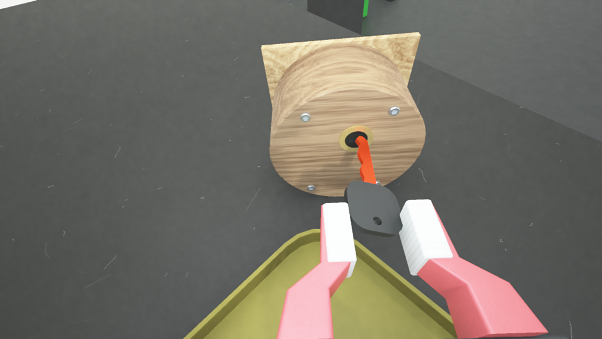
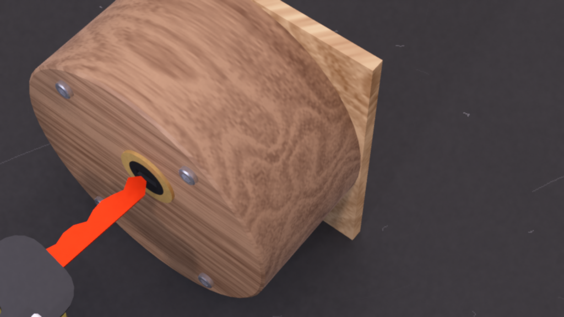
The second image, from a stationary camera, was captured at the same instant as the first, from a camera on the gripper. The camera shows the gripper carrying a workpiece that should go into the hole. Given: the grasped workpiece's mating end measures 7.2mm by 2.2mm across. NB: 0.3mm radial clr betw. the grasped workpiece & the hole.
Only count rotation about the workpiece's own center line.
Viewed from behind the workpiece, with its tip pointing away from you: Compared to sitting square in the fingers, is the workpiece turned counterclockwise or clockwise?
Clockwise

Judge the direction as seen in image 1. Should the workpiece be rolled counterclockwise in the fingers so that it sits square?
Yes

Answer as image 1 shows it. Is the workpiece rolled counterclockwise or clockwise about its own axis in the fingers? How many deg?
Clockwise, 18.8 degrees
